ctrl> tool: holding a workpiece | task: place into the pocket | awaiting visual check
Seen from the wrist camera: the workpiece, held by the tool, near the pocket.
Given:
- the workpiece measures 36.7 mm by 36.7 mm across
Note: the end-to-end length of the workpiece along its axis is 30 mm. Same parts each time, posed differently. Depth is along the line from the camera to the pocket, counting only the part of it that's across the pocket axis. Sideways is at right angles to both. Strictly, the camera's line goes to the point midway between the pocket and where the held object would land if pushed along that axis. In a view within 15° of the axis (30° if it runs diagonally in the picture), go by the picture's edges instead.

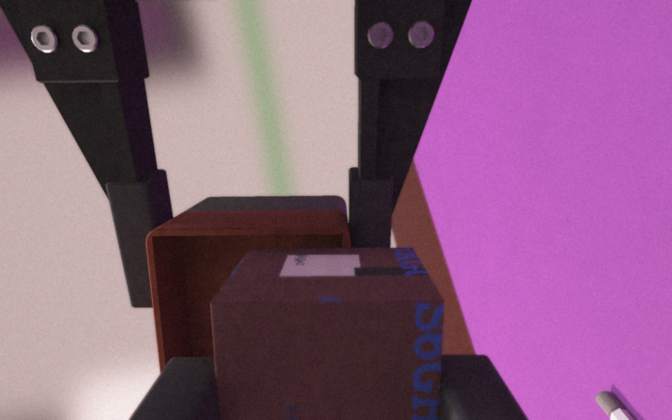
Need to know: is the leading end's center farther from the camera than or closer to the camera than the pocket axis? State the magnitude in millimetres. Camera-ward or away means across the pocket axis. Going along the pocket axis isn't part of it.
4.5 mm closer
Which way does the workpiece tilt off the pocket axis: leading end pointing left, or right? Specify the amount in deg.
1 degree right
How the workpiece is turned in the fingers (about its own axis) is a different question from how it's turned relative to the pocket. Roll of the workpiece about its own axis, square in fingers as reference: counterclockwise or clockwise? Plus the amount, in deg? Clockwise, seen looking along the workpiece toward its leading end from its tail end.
0 degrees
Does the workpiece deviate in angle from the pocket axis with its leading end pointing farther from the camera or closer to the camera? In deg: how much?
1 degree farther
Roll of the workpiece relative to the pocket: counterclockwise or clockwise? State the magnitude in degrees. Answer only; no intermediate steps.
0 degrees
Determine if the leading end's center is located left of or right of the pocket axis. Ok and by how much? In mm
18.3 mm right
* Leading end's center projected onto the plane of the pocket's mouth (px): [332, 321]
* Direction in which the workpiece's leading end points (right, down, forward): [0.01, -0.20, 0.98]

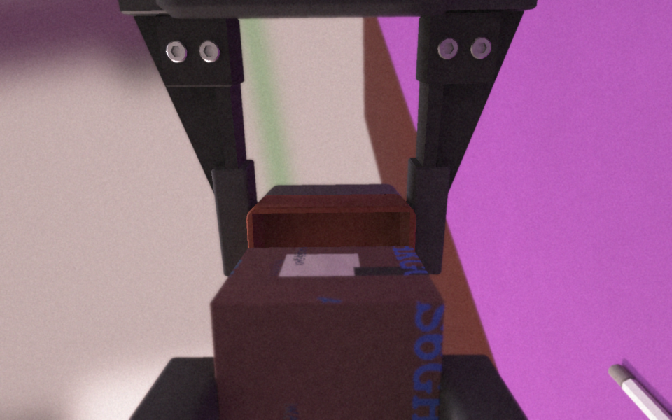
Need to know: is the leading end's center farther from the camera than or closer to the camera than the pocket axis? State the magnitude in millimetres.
0.0 mm
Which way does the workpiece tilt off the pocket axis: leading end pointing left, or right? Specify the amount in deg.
0 degrees
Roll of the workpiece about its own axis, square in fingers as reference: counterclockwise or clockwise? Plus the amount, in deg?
0 degrees
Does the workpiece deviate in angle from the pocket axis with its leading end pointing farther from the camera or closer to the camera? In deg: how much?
0 degrees
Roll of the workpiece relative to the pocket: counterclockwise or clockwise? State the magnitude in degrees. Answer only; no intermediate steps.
0 degrees
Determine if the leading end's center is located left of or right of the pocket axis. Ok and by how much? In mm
0.0 mm
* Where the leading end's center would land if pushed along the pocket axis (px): [332, 287]
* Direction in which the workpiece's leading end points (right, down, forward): [0.00, -0.21, 0.98]

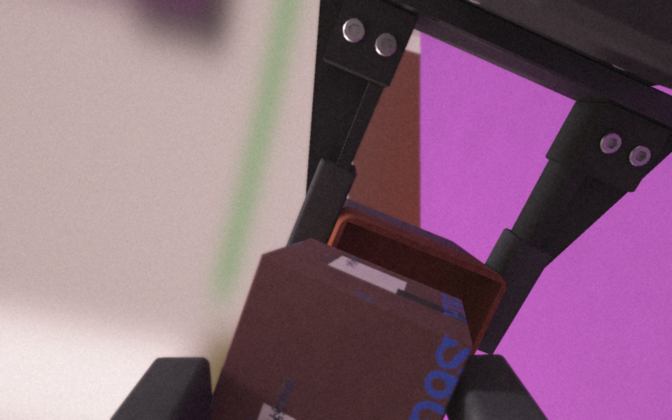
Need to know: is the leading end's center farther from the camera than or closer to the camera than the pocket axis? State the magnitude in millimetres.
4.3 mm closer
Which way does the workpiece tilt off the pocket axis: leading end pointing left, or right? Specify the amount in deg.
13 degrees right
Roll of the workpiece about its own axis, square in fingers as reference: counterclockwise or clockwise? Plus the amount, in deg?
21 degrees clockwise
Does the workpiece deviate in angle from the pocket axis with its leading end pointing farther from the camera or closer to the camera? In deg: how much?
10 degrees farther
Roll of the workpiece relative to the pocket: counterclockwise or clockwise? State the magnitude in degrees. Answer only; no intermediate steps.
2 degrees counterclockwise
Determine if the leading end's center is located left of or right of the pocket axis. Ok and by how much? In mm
9.3 mm left
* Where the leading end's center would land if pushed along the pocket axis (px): [353, 322]
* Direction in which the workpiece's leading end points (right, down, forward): [0.23, -0.03, 0.97]

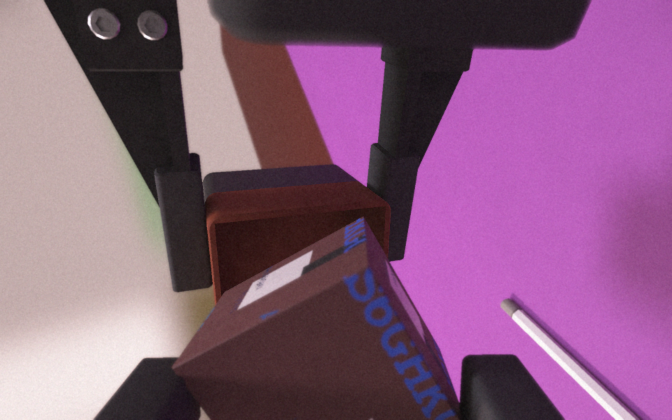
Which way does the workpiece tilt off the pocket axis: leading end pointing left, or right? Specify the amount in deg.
16 degrees right
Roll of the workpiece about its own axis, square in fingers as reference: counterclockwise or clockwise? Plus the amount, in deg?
29 degrees counterclockwise
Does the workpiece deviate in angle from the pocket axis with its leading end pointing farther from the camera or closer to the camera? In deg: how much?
15 degrees farther
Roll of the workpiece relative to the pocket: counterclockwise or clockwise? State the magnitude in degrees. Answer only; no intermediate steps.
30 degrees counterclockwise
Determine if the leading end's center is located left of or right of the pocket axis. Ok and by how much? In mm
2.5 mm right
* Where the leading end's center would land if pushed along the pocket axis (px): [316, 288]
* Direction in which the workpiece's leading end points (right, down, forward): [0.04, -0.23, 0.97]

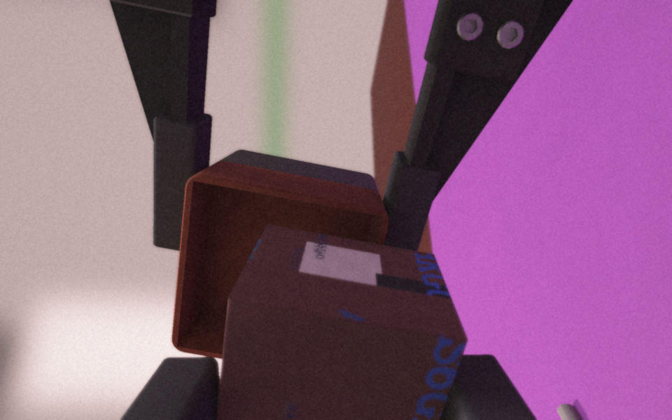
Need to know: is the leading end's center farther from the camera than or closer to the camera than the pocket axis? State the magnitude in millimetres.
1.6 mm farther
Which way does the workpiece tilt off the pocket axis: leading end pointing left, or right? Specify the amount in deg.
1 degree right
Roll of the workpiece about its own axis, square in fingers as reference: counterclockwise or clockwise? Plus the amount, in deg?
11 degrees clockwise
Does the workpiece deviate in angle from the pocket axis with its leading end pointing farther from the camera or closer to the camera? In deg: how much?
4 degrees closer
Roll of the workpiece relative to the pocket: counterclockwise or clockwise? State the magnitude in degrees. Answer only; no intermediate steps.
1 degree counterclockwise
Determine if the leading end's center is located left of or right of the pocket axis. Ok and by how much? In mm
15.2 mm right
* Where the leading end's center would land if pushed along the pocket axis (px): [336, 301]
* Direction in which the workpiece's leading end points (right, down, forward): [0.04, -0.34, 0.94]

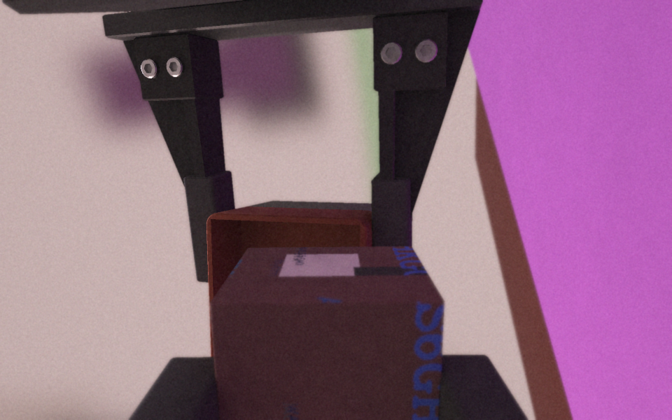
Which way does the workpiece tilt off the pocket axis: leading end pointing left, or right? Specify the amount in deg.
15 degrees left
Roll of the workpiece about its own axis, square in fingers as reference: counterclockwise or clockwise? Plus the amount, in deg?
0 degrees
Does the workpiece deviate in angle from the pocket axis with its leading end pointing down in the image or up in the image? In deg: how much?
6 degrees up
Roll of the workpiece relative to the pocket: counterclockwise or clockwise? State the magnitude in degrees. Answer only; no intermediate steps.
0 degrees
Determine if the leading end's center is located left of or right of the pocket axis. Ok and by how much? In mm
17.5 mm right
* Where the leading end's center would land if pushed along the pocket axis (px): [344, 303]
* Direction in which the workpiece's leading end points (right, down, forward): [0.00, -0.21, 0.98]

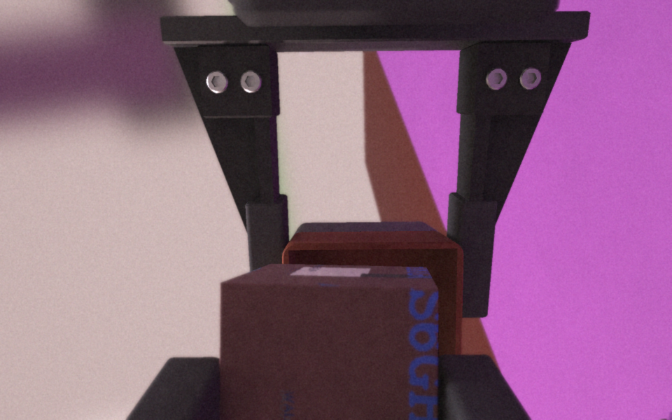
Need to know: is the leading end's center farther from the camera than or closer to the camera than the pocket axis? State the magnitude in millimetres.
2.1 mm closer
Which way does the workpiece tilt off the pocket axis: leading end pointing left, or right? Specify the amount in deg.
7 degrees right
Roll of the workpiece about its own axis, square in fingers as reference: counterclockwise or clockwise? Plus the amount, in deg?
1 degree clockwise
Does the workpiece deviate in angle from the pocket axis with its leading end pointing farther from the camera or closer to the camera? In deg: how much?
8 degrees farther
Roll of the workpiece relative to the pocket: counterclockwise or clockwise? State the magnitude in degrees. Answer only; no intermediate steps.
0 degrees
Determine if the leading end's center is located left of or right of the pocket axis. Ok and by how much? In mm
6.9 mm left
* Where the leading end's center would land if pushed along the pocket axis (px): [345, 326]
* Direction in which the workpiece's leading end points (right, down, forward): [0.15, 0.01, 0.99]

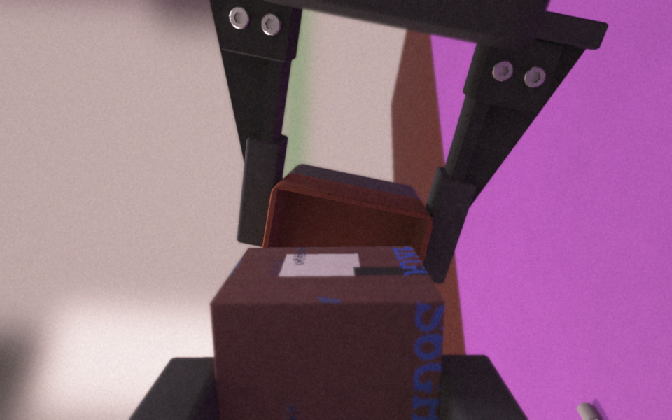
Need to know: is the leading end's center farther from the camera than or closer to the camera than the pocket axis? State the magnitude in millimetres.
1.2 mm farther
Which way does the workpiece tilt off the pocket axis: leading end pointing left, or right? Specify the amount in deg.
3 degrees left
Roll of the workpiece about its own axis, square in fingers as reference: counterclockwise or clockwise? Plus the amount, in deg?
0 degrees
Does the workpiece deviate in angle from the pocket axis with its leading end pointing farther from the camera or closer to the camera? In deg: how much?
3 degrees farther
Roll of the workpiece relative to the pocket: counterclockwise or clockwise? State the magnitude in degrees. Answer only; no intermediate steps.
12 degrees counterclockwise
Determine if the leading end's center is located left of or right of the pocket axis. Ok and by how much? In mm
0.0 mm
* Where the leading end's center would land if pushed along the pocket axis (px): [337, 278]
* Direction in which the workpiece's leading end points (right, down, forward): [0.00, -0.21, 0.98]
